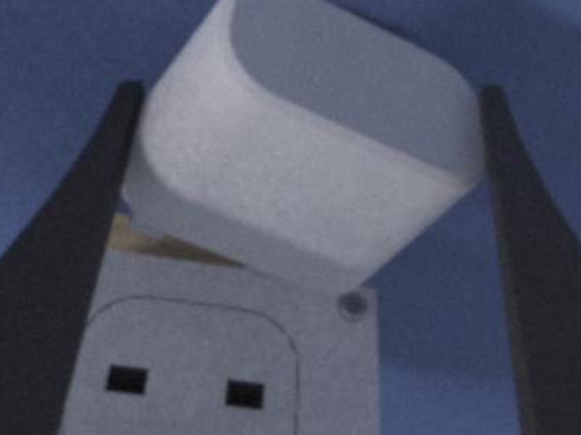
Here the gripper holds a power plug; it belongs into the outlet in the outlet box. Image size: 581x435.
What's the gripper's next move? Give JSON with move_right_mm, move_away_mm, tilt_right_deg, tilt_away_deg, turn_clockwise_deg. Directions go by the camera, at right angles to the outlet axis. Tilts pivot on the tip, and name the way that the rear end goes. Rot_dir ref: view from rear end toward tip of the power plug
{"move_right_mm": 4.2, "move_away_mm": -7.3, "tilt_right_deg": -18, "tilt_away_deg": -1, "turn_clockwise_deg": -1}

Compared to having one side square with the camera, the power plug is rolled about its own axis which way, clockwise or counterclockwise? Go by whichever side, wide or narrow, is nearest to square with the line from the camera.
Counterclockwise

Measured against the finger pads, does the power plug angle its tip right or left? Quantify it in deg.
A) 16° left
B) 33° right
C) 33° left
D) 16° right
C

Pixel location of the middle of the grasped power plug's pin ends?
(203, 246)

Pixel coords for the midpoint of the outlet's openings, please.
(186, 387)

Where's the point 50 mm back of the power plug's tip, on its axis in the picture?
(361, 78)

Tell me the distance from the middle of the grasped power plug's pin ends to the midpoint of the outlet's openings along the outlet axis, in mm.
31.7 mm

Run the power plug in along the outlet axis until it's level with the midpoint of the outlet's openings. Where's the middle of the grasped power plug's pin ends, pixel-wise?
(175, 344)

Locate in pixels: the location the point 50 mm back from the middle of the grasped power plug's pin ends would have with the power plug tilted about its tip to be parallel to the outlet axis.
(260, 39)
